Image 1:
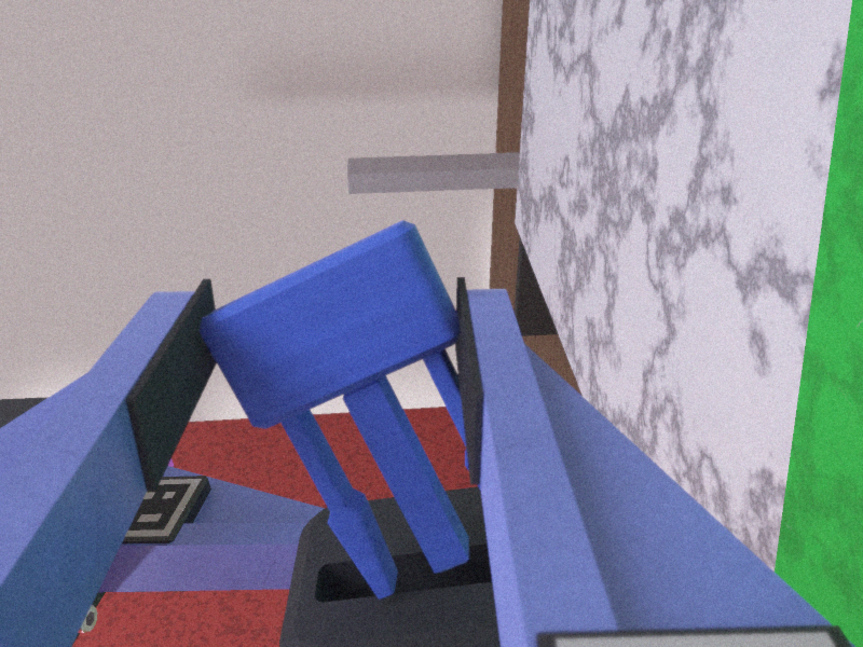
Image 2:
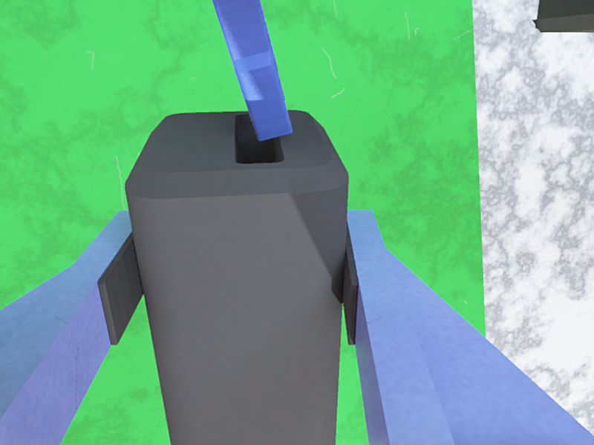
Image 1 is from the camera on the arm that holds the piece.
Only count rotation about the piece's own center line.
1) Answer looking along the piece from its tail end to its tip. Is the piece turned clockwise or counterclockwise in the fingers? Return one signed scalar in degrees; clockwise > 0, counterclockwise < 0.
4

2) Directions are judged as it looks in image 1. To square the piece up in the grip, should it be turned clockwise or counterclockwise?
counterclockwise

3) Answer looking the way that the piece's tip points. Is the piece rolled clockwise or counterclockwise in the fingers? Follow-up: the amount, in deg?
clockwise, 4°

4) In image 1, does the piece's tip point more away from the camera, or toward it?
away

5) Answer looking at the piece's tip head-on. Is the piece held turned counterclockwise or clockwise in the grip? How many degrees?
counterclockwise, 4°
